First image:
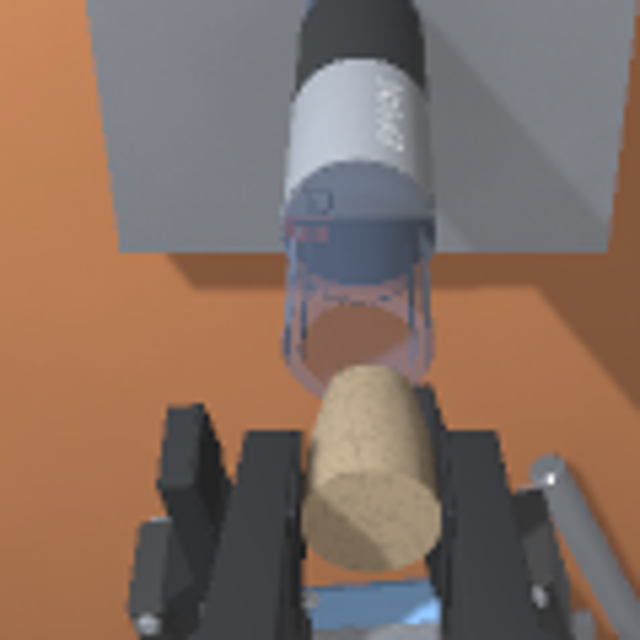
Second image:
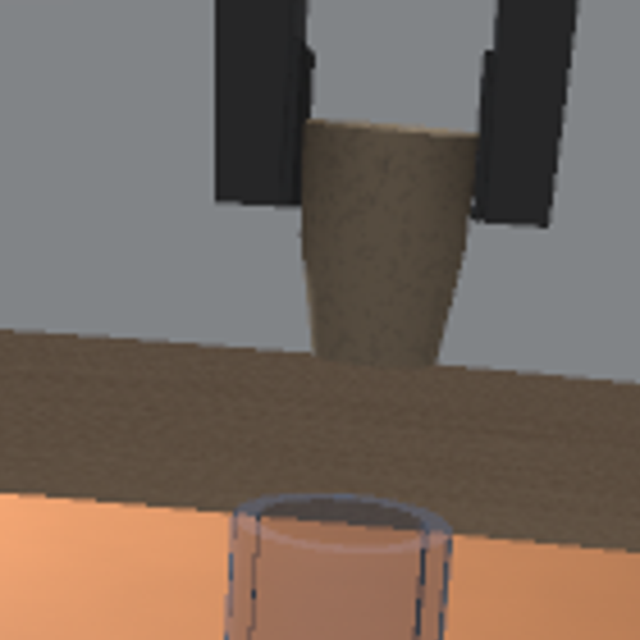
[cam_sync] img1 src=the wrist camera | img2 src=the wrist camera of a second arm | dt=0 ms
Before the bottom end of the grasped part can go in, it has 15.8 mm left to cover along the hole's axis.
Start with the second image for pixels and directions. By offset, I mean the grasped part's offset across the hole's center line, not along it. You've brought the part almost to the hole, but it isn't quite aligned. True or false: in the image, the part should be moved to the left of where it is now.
True
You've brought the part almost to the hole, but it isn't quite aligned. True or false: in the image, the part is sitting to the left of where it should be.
False
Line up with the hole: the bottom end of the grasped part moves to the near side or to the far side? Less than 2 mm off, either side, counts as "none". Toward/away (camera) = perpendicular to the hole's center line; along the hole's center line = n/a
near side
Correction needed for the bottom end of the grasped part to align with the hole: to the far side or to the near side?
near side
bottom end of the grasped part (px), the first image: (370, 400)
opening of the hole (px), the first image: (357, 349)
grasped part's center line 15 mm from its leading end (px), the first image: (370, 477)
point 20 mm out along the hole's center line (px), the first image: (356, 445)
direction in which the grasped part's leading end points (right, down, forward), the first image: [-0.01, -0.56, 0.83]
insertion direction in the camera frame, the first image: [0.00, -0.59, 0.81]
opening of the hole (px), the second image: (342, 521)
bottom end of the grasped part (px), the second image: (374, 357)
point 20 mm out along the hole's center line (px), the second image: (356, 321)
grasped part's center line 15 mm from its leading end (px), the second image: (385, 206)
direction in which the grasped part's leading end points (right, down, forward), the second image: [-0.05, 0.96, 0.29]
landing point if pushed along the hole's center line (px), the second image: (363, 512)
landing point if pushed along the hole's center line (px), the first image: (370, 326)
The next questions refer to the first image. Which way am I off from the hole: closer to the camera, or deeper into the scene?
Closer to the camera.
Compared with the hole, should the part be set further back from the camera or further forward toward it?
Further back
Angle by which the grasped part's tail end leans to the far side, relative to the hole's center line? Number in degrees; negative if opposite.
-2
